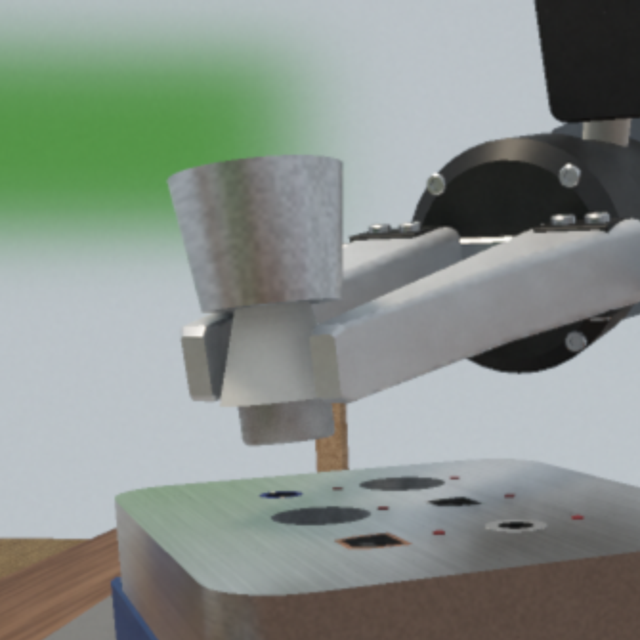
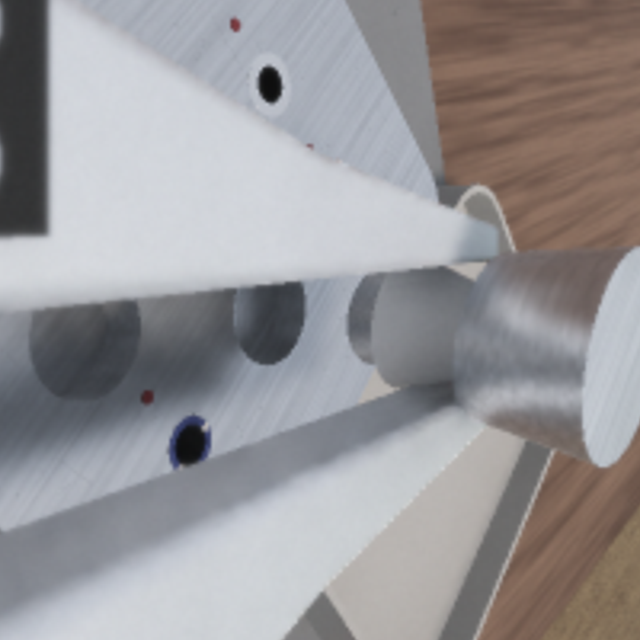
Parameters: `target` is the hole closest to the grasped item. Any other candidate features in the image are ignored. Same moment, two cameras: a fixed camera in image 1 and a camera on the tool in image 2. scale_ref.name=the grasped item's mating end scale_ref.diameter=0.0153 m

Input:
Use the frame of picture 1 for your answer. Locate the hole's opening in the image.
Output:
(321, 515)

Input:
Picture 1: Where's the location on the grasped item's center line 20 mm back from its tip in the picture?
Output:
(273, 316)

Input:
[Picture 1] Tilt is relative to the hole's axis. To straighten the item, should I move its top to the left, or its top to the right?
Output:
Top to the right

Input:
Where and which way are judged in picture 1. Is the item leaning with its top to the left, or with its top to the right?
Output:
Top to the left

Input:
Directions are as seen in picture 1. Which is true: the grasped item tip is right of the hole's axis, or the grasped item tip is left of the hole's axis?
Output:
Left

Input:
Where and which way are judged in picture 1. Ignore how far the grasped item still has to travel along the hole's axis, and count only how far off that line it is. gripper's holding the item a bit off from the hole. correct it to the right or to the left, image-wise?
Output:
to the right

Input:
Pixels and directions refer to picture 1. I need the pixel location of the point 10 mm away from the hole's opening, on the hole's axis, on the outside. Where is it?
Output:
(318, 458)

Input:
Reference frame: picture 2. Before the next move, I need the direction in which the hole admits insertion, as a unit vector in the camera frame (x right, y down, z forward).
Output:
[-0.88, 0.00, 0.47]

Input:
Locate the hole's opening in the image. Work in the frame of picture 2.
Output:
(271, 310)

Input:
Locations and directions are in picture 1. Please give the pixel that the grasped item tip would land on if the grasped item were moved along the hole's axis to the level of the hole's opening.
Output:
(294, 523)

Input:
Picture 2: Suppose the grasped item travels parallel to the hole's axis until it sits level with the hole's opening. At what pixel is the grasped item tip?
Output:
(303, 312)

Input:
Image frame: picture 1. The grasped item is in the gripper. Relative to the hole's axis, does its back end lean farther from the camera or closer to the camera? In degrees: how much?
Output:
2° farther

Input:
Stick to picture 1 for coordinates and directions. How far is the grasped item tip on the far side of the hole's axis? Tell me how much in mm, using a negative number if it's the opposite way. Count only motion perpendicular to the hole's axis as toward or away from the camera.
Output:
-6.6

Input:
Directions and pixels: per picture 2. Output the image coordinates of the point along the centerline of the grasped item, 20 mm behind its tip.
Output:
(485, 332)

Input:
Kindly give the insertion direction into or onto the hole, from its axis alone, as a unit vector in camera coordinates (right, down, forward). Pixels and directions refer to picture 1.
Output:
[0.02, 0.97, 0.23]

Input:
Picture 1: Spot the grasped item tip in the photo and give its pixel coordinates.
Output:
(289, 439)

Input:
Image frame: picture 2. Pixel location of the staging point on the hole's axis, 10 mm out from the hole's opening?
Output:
(322, 312)

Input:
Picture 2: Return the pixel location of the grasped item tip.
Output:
(374, 315)
